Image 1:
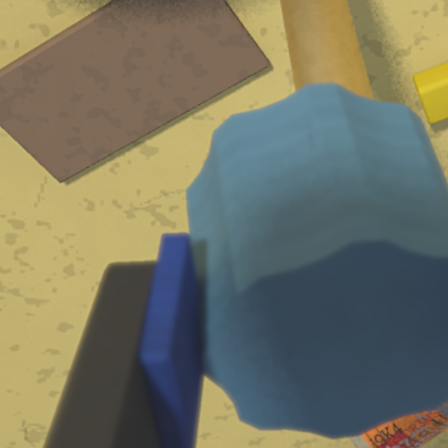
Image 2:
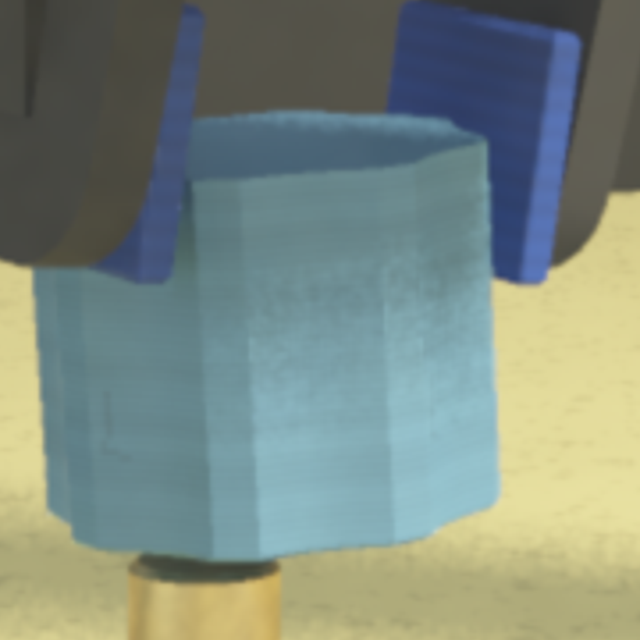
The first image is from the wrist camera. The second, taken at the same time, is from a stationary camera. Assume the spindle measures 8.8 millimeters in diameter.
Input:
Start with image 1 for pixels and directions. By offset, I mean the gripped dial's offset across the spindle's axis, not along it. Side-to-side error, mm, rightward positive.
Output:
-4.0 mm
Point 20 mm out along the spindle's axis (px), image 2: (204, 215)
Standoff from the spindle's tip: 2.6 mm
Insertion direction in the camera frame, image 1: [-0.12, -0.68, 0.72]
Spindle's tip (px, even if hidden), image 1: (352, 178)

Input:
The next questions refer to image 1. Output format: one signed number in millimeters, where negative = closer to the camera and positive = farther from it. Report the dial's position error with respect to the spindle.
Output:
-1.8

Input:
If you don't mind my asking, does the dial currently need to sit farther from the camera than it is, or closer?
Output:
farther
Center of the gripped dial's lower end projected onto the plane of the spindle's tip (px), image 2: (275, 551)
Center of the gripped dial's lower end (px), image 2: (275, 507)
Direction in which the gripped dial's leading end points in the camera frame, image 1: [-0.18, -0.69, 0.70]
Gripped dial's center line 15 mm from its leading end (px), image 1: (342, 296)
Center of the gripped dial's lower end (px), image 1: (314, 188)
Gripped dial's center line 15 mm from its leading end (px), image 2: (261, 253)
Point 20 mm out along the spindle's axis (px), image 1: (383, 318)
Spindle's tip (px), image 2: (204, 558)
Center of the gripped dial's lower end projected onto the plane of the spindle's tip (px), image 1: (311, 172)

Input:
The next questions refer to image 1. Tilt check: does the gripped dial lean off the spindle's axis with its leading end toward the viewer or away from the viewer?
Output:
Toward

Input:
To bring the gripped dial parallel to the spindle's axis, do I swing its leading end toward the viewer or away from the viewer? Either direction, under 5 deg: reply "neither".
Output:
neither
